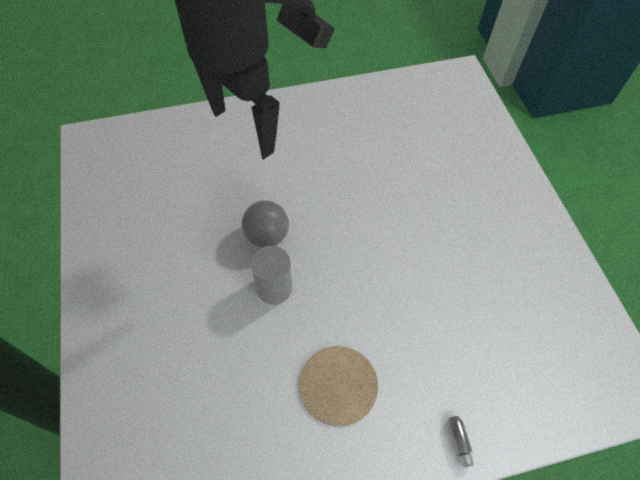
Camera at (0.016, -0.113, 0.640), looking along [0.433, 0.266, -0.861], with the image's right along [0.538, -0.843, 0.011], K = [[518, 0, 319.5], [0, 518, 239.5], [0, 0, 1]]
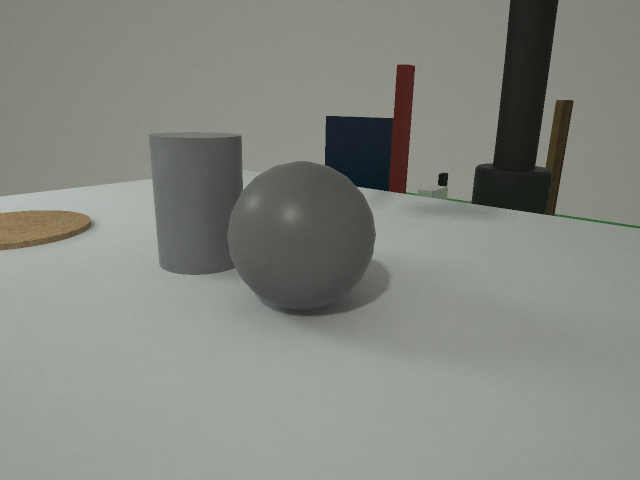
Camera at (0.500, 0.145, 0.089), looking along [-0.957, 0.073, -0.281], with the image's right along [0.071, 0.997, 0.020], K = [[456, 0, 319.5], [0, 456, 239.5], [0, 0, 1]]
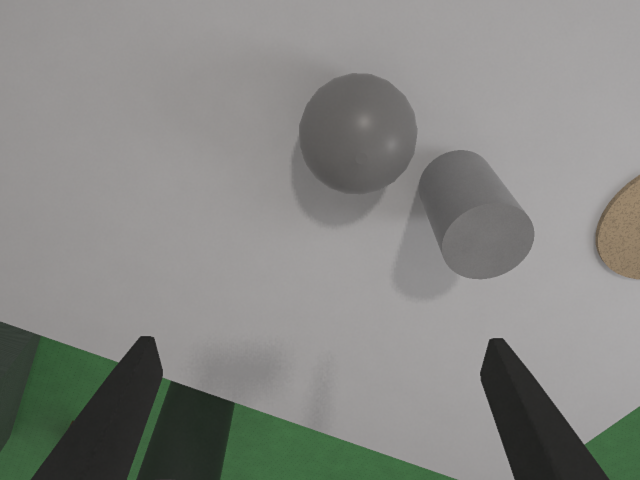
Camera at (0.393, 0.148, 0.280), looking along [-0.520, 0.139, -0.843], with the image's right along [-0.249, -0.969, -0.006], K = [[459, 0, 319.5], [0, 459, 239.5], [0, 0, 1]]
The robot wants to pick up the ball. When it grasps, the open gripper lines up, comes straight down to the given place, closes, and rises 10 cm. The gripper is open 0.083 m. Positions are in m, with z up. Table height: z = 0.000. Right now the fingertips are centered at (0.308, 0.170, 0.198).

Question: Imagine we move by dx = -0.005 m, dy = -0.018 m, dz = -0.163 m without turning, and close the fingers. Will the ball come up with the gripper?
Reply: Yes

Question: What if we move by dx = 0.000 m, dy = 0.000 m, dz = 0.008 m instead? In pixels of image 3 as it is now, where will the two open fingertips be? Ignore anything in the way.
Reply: (148, 379) and (494, 381)

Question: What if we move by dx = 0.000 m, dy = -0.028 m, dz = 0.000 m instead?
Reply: (261, 335) and (598, 337)

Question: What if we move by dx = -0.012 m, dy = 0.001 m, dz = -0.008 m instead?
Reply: (181, 364) and (474, 366)

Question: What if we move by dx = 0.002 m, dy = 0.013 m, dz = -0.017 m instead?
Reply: (131, 313) and (419, 314)

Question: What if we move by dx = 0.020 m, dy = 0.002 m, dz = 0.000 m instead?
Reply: (114, 297) and (470, 299)

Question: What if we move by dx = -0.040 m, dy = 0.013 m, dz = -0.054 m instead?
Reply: (212, 327) and (417, 329)

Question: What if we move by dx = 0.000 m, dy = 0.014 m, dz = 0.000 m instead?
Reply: (110, 363) and (430, 365)
